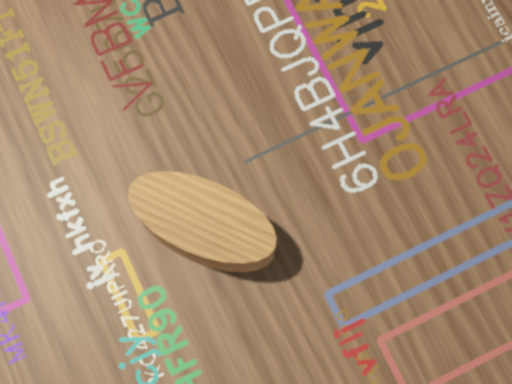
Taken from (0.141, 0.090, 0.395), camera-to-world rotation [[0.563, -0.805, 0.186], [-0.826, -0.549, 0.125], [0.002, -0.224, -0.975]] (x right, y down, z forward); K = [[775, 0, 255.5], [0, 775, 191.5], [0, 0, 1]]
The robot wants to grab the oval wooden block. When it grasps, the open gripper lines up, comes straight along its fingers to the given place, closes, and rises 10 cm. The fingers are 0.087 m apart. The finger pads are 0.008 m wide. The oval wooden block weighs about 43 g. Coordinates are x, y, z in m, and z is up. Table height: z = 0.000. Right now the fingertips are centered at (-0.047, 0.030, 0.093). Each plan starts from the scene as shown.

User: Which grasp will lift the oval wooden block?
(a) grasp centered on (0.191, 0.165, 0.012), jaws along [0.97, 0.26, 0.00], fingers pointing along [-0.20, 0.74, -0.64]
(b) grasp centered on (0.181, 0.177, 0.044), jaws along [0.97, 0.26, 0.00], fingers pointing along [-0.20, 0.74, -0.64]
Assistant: (a)
